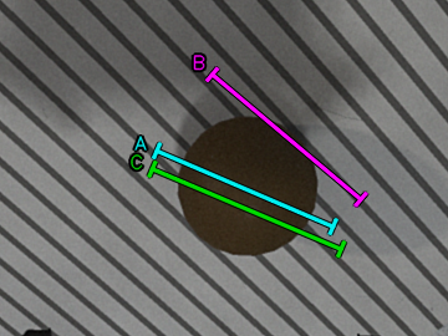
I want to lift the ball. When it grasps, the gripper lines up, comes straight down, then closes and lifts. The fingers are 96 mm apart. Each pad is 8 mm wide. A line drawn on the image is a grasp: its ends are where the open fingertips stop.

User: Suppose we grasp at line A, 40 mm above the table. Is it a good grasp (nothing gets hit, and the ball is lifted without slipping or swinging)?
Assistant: Yes.
